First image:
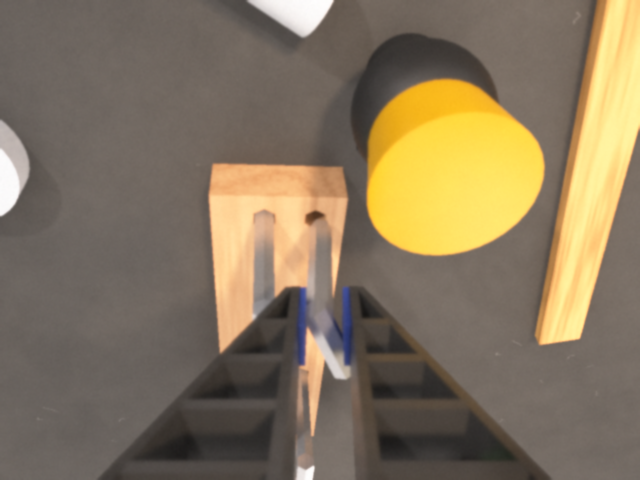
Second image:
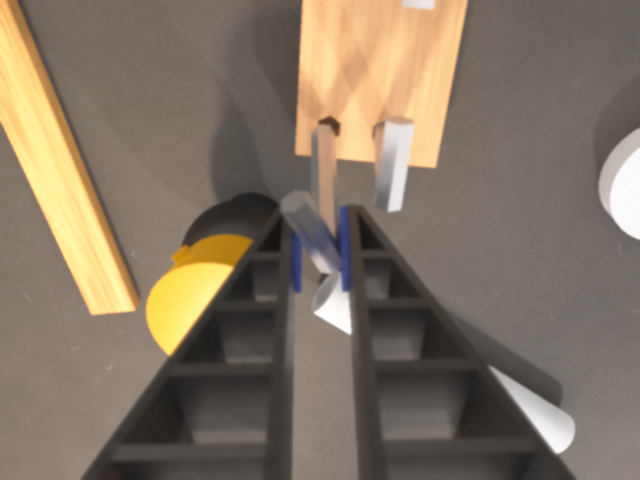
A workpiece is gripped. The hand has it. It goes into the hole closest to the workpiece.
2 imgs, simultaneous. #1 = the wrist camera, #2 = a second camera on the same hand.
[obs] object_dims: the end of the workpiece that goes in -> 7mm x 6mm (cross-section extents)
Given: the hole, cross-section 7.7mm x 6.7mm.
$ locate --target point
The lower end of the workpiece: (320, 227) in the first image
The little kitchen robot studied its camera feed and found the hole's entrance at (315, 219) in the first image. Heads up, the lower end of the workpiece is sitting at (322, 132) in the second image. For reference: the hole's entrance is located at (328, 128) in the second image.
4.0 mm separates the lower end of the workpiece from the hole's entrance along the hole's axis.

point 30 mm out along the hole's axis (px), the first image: (322, 287)
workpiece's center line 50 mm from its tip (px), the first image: (319, 321)
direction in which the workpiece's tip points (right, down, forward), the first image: [0.00, -0.47, 0.88]
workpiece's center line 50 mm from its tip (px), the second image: (326, 256)
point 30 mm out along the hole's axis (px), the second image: (321, 167)
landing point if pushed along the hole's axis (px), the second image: (323, 128)
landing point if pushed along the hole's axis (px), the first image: (319, 219)

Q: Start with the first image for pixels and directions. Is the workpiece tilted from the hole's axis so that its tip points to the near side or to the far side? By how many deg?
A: far side, 15°

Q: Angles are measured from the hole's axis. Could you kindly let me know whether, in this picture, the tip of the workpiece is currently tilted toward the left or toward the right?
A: The tip is tilted toward the right.

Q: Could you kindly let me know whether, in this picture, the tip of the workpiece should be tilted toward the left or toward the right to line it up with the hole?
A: The tip should be tilted toward the left.
